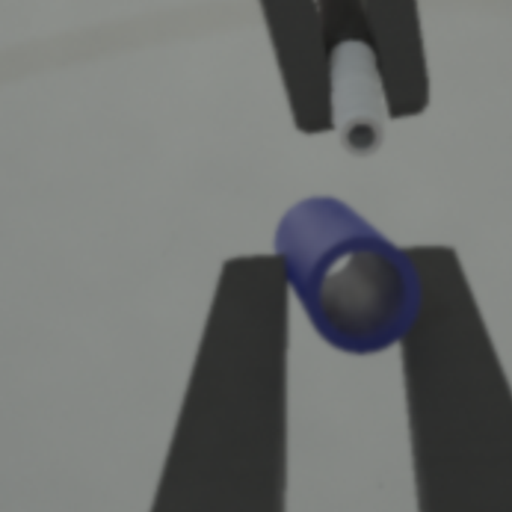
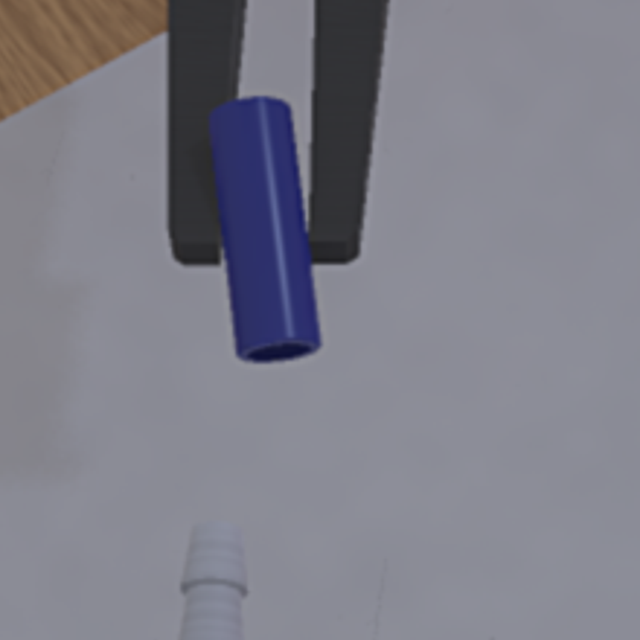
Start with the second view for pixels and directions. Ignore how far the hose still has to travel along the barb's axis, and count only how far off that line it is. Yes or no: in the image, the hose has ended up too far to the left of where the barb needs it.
No
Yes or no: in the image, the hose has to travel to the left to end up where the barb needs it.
Yes
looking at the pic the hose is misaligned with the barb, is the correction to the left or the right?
to the left
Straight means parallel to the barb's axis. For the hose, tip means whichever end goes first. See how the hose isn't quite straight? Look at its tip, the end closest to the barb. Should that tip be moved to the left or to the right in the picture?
Left
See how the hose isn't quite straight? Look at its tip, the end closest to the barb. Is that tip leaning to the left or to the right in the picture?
Right
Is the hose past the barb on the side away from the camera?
Yes
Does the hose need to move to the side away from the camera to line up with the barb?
No
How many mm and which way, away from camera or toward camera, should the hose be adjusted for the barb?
2 mm toward the camera.
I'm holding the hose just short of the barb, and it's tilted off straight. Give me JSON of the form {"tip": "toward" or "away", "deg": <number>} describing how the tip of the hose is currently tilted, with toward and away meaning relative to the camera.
{"tip": "away", "deg": 17.4}
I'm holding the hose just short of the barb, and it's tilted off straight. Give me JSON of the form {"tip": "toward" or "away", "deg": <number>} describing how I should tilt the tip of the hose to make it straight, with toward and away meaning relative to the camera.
{"tip": "toward", "deg": 17.4}
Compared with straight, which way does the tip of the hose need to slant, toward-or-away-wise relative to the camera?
Toward the camera
